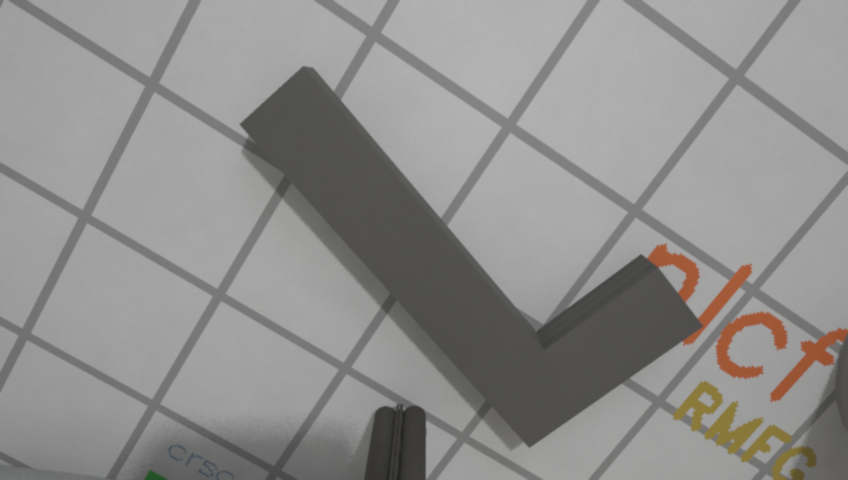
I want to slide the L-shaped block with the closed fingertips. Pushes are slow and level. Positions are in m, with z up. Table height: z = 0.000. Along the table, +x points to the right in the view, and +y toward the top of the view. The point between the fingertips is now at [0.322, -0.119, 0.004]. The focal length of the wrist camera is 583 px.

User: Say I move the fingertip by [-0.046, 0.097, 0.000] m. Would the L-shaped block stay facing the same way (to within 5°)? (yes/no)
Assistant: yes
